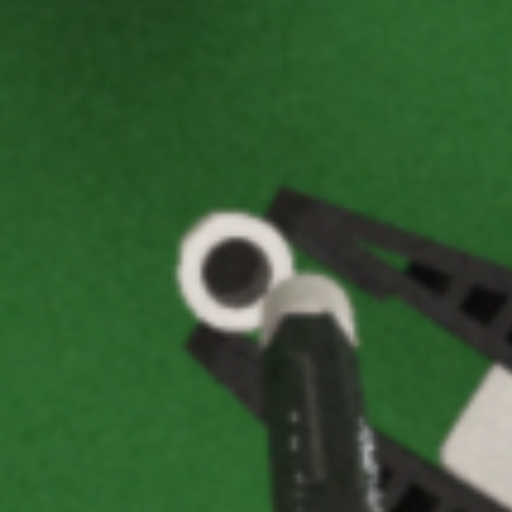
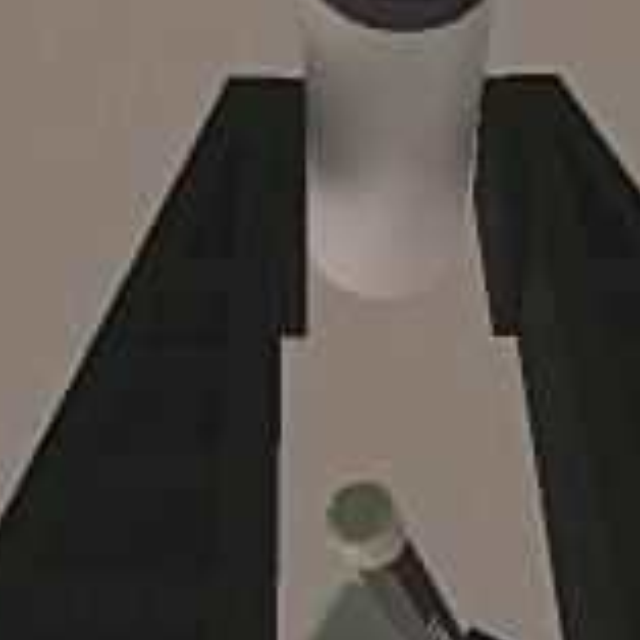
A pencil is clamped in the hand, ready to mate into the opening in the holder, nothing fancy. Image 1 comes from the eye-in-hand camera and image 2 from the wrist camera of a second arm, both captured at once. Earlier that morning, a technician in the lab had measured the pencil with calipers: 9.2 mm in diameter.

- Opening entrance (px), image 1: (236, 273)
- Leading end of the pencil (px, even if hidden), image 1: (304, 311)
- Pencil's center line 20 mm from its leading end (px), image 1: (315, 405)
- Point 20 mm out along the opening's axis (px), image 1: (242, 280)
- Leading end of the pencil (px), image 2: (356, 508)
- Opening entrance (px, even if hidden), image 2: (382, 230)
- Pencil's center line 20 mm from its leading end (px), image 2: (401, 583)
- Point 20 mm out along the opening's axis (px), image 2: (376, 327)
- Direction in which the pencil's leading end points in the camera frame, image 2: [-0.32, -0.68, -0.66]
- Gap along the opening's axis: 0.0609 m
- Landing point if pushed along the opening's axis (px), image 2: (369, 271)
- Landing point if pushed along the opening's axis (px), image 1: (271, 283)
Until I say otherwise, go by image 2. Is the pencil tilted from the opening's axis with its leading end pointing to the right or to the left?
Left
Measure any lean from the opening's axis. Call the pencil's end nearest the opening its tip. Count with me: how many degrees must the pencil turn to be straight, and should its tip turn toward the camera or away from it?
9 degrees, toward the camera.
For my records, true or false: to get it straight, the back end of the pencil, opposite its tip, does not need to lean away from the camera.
False
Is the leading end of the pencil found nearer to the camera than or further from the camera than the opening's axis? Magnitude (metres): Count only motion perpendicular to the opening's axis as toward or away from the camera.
Nearer, 0.0047 m
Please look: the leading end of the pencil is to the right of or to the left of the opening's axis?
Left
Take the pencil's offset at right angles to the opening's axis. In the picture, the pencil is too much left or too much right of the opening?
Too much left
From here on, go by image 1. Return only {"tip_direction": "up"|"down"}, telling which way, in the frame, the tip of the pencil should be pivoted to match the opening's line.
{"tip_direction": "down"}
